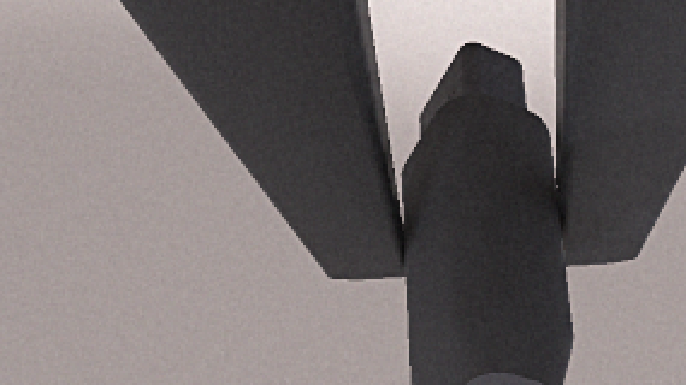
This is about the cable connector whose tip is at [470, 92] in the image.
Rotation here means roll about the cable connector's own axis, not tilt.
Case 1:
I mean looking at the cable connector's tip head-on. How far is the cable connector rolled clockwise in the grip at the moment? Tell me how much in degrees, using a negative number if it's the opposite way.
-30

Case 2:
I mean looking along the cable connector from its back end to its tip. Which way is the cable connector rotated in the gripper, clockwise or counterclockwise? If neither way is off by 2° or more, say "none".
Clockwise

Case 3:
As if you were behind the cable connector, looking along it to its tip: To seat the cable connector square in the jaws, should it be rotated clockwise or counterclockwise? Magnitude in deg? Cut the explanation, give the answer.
30° counterclockwise

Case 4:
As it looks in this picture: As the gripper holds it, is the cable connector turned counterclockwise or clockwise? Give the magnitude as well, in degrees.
30° clockwise
